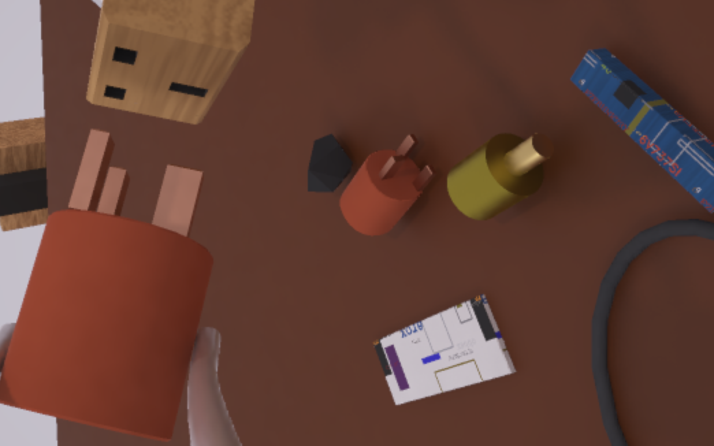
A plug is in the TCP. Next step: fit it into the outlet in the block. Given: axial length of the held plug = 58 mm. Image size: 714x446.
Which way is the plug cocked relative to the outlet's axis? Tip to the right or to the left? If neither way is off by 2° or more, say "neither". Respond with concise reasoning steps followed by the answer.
Tip at [153, 162]
50 mm back along its center line: [94, 384]
If it were straight, that would be at [121, 389]
The difference has a component of 27.8 px to the left
At about 4.87 px/mm, that's 27.8 / 4.87 = 5.7 mm
Its rear end leans asin(5.7 / 50) = 7° that way, so its tip points to the right
Answer: right

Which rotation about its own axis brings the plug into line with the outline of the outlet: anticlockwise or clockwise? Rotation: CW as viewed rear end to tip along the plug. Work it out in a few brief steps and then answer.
Across its tip, its midline runs from [104, 152] to [203, 172]
Matched to the outlet, that would run from [103, 147] to [202, 177]
So it's rolled about 16° anticlockwise
Answer: clockwise

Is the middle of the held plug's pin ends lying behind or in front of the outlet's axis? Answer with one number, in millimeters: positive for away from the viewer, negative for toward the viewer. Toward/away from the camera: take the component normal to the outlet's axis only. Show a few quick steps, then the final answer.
Tip at [153, 162], outlet at [158, 83]
Gap along the axis ≈ 23.8 mm
Pushed straight in, it lands at [167, 65]
Its miss has a component of 19.8 px toward the viewer
Scale that way ≈ 1.8 px/mm
Offset = 19.8 / 1.8 = 11.0 mm
Answer: -11.0

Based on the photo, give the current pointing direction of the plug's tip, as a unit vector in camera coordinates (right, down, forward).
[0.22, -0.94, 0.25]
